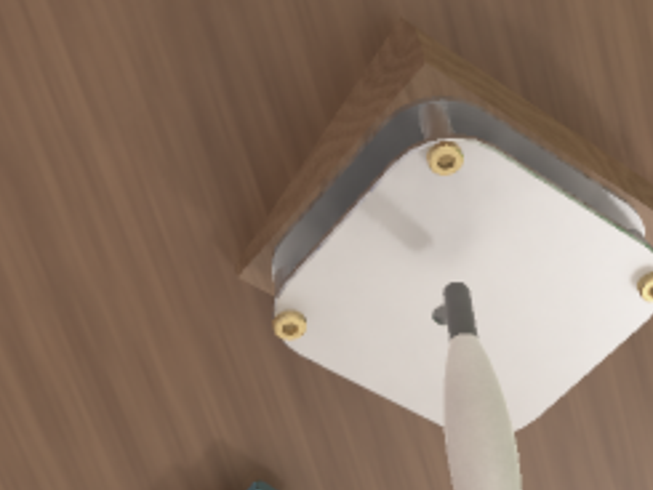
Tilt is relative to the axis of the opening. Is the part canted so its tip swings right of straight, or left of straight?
Right

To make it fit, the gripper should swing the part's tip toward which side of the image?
Left

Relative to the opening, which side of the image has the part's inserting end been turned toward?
Right

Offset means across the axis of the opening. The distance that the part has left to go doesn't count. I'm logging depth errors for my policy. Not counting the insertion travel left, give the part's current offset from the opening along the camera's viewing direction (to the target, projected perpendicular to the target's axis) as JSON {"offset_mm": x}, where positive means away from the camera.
{"offset_mm": -10.0}

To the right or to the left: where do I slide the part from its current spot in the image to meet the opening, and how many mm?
To the left, 2.5 mm

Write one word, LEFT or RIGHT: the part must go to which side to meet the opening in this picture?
LEFT

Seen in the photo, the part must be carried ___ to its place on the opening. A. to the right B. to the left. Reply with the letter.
B
